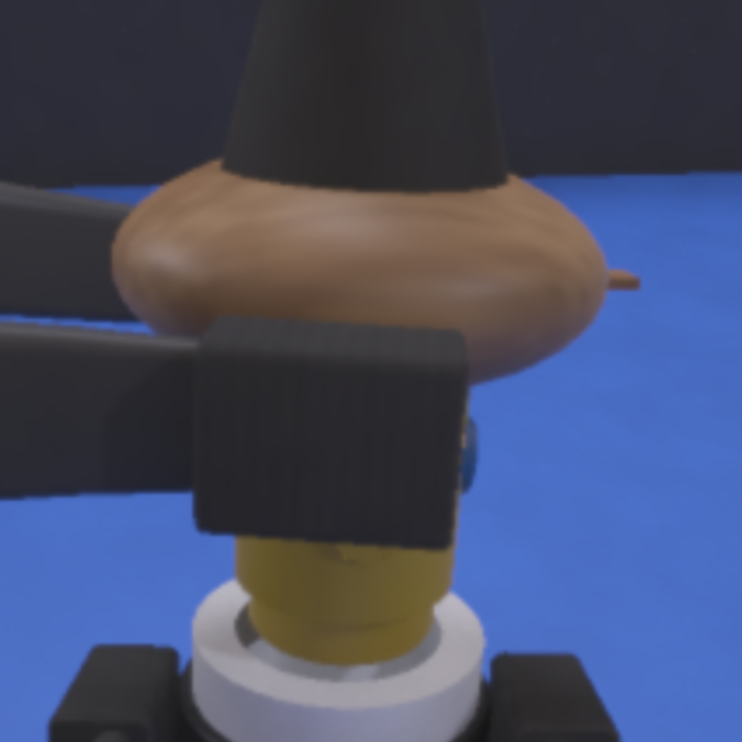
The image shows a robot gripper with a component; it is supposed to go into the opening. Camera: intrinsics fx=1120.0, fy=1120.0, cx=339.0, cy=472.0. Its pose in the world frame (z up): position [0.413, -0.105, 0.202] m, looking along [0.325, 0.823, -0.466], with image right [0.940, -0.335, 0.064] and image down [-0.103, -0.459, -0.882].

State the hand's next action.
It's lined up and straight, so guide it straight in.
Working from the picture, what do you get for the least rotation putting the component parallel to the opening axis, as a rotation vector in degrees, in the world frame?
[0, 0, 0]
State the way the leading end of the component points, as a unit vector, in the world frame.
[-0.02, -0.10, -0.99]
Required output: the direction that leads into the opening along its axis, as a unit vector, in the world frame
[-0.02, -0.11, -0.99]
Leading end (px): [340, 619]
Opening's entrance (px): [338, 625]
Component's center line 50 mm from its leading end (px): [366, 129]
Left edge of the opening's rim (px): [235, 620]
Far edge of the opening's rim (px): [341, 578]
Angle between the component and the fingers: 90.0 degrees
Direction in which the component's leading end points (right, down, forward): [-0.05, 0.93, 0.37]
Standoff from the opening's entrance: 1 mm
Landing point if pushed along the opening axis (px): [340, 628]
